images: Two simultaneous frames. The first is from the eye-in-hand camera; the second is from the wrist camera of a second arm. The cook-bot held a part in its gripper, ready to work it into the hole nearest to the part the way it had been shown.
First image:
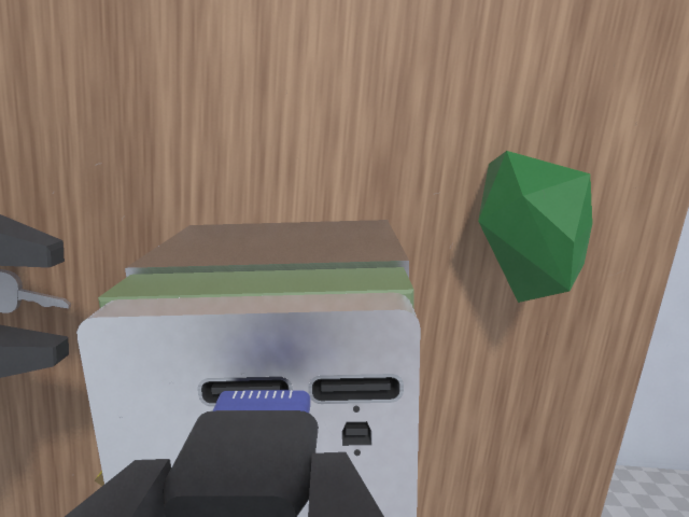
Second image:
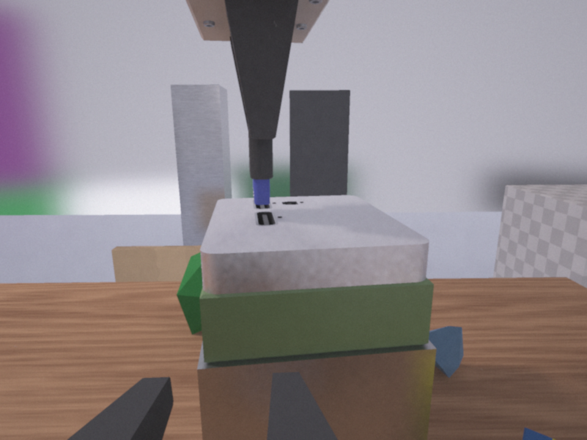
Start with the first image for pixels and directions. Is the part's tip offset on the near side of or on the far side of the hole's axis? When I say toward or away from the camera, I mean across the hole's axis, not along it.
near side
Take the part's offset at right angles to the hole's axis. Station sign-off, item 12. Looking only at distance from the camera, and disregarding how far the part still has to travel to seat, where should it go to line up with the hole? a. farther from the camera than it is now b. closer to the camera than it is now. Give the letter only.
a
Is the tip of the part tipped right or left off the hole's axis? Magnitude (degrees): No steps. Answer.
right, 2 deg
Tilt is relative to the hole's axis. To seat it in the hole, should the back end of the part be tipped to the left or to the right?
right
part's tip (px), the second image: (261, 198)
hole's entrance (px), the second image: (265, 218)
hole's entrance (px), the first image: (245, 391)
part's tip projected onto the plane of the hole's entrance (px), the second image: (261, 214)
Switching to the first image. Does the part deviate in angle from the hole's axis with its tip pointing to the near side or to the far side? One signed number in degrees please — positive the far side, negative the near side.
-1
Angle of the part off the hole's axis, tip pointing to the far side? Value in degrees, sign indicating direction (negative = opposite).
-1
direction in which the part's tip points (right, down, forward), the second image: [0.00, 0.96, 0.27]
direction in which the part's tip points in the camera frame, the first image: [0.03, -0.26, 0.96]
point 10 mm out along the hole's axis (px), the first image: (238, 411)
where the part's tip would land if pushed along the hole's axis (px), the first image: (268, 386)
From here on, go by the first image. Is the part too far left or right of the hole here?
right
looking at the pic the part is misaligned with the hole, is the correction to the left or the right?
to the left
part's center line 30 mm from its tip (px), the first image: (239, 481)
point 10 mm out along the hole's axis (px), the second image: (265, 195)
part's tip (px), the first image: (265, 401)
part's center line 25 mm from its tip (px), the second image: (259, 142)
